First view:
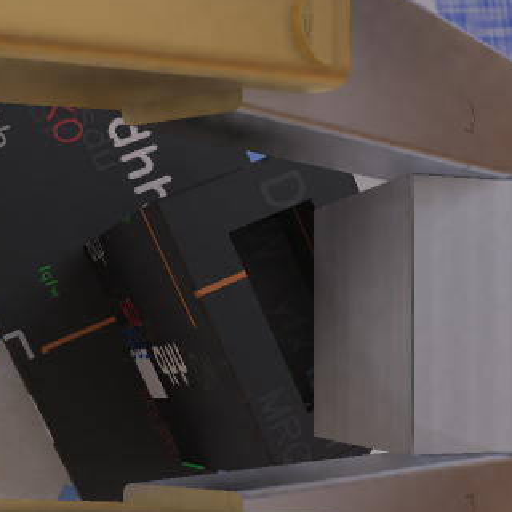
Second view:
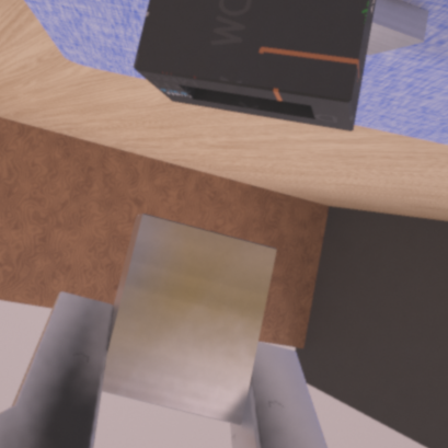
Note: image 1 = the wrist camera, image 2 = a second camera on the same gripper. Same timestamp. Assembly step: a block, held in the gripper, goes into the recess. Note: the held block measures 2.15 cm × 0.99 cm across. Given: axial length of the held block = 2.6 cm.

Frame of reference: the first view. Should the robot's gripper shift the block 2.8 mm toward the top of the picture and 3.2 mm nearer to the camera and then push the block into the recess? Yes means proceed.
No. That move goes the wrong way. Swing the block's tail end 3.3° further from the camera, pivoting on its leading end. Twist it 24.3° anticlockwise, as seen from its tail end. Shift the block 2.8 mm toward the top of the picture and 3.2 mm further from the camera. Then push it straight in.

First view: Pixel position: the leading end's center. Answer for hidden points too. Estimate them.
[362, 323]

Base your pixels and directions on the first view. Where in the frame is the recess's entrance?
[309, 305]

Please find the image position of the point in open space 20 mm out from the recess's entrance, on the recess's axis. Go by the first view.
[376, 292]

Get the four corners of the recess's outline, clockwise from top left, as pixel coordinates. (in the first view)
[227, 232], [310, 198], [386, 374], [308, 413]

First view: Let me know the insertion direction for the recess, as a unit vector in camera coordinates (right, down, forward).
[-0.46, 0.02, 0.89]

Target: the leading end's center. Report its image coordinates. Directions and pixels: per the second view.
[204, 230]

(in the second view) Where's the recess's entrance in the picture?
[247, 102]

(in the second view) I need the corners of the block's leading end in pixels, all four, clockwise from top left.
[136, 214], [142, 213], [277, 248], [259, 246]

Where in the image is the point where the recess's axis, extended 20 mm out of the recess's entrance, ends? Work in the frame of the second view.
[223, 217]

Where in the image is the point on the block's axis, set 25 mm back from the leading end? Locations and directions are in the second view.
[166, 393]

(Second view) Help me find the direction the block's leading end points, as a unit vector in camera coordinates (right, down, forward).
[0.25, -0.94, 0.23]

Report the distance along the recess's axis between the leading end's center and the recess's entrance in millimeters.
22.8 mm

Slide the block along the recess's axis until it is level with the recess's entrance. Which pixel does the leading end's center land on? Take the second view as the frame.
[232, 95]

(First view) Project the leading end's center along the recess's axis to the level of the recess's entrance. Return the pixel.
[287, 334]

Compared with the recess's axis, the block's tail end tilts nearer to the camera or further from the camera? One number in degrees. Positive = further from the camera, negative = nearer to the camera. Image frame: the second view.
-3.3

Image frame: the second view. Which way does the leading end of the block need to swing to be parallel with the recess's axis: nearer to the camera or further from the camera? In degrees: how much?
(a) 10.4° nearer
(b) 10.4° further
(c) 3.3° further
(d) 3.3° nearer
d
